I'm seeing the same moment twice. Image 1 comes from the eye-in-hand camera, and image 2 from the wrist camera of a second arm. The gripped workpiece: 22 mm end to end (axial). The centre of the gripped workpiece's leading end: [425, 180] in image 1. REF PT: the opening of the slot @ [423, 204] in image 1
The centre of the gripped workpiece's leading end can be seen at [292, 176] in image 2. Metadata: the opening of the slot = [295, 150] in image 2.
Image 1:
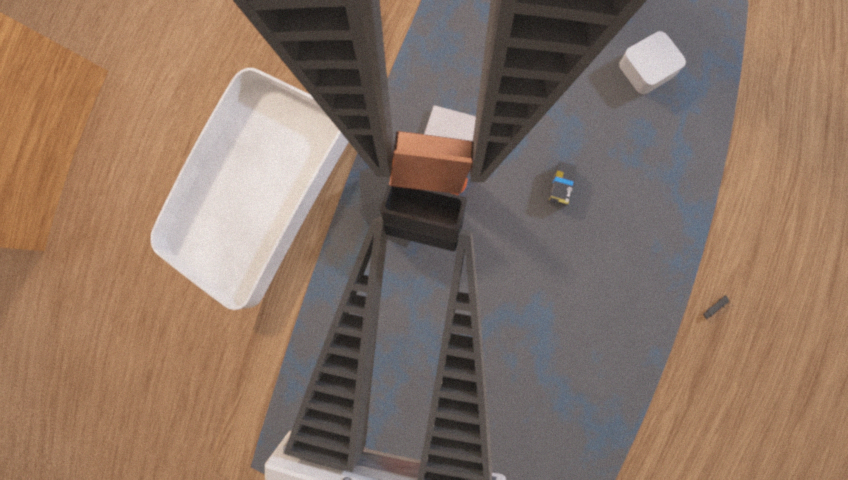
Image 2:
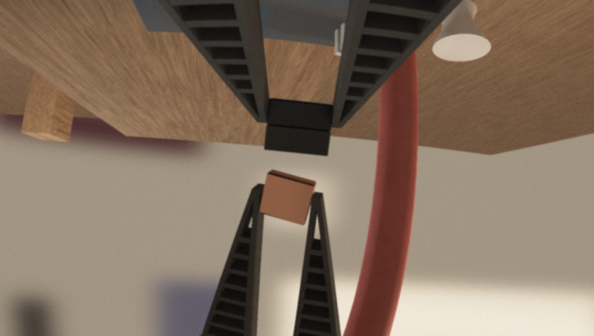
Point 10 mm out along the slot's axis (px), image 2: [293, 171]
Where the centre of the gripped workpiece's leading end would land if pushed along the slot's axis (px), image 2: [295, 150]
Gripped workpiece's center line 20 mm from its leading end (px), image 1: [433, 149]

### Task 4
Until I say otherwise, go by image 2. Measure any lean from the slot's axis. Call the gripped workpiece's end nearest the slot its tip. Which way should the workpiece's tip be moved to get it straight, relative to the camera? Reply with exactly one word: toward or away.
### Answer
away

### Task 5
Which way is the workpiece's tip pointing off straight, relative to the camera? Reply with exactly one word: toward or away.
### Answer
toward

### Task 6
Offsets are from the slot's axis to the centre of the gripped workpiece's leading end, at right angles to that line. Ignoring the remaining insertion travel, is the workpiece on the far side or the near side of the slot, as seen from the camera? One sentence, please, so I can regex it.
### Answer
It is on the far side.

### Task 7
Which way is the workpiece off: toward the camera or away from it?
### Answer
Away from the camera, 2.8 mm.
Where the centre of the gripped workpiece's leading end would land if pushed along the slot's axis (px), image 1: [425, 197]
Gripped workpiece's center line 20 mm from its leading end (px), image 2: [283, 213]
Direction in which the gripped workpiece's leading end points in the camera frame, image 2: [0.23, -0.94, -0.24]

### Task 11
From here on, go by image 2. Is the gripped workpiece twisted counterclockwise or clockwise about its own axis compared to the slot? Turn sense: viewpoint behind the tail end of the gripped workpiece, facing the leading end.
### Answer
Counterclockwise

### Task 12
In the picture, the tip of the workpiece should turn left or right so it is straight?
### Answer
left

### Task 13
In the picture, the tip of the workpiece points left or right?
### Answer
right
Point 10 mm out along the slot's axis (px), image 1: [423, 191]

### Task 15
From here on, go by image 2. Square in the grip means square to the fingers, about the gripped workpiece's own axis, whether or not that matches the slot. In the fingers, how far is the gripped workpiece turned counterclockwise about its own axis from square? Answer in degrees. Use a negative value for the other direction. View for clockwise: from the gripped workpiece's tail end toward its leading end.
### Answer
0

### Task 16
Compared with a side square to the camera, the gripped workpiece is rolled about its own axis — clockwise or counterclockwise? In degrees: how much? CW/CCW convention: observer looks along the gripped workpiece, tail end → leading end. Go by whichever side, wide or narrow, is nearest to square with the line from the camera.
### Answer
Counterclockwise, 7 degrees

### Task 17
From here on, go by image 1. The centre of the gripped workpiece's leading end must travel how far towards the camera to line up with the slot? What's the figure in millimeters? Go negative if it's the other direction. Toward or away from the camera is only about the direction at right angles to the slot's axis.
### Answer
2.6

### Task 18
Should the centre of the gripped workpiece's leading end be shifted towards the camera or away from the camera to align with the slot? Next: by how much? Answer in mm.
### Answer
Towards, 2.6 mm
